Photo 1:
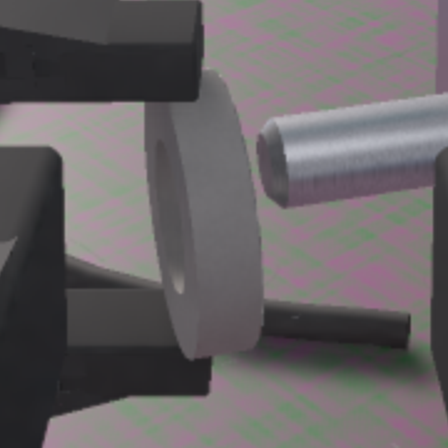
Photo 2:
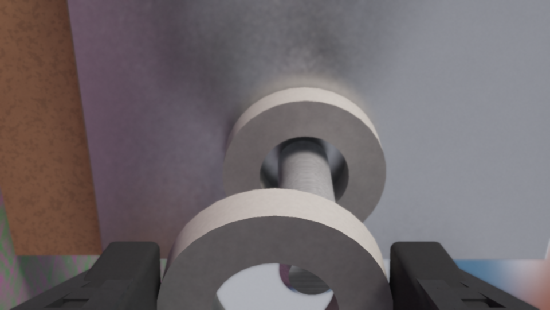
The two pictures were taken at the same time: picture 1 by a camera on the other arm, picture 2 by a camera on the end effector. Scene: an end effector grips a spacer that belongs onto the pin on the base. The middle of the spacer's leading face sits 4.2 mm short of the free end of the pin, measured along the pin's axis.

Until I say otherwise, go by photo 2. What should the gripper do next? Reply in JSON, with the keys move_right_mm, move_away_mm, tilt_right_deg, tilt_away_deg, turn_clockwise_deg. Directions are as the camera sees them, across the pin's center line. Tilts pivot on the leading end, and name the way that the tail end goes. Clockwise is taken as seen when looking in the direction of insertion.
{"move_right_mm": 6.3, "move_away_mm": 1.9, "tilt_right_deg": 0, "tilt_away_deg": 0, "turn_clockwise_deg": 0}
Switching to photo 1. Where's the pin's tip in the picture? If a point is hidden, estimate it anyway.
[264, 165]
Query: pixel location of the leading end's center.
[230, 207]
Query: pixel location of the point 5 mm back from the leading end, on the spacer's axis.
[192, 212]
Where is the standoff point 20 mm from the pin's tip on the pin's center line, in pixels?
[106, 188]
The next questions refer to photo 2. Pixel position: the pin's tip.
[312, 275]
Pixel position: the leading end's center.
[275, 283]
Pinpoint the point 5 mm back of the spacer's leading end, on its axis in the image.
[274, 303]
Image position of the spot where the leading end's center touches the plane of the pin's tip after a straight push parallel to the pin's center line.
[275, 267]
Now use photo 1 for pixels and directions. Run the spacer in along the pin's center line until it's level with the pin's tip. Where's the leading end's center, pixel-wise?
[262, 202]
